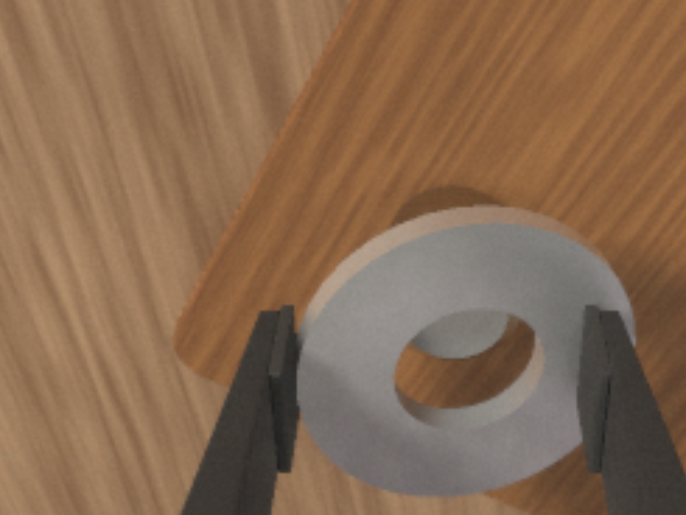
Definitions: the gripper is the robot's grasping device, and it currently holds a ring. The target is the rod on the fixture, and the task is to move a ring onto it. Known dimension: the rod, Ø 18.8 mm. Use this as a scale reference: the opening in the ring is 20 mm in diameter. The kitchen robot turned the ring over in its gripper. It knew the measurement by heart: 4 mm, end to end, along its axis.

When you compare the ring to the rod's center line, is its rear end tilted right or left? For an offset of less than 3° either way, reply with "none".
right
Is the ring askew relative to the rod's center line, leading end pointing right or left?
left
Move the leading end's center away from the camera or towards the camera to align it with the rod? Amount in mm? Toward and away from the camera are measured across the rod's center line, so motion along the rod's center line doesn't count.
towards, 3 mm
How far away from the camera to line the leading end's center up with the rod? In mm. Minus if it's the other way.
-3
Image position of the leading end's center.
(462, 350)
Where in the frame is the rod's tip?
(453, 315)
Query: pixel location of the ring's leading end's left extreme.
(294, 377)
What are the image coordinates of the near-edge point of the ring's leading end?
(458, 206)
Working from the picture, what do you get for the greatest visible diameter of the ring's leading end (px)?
338 px
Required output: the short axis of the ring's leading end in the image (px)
259 px
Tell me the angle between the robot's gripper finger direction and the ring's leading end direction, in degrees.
11.3°
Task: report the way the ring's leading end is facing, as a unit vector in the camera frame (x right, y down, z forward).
[-0.20, -0.56, 0.80]
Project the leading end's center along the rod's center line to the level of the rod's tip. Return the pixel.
(461, 330)
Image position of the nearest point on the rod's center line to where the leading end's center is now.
(454, 335)
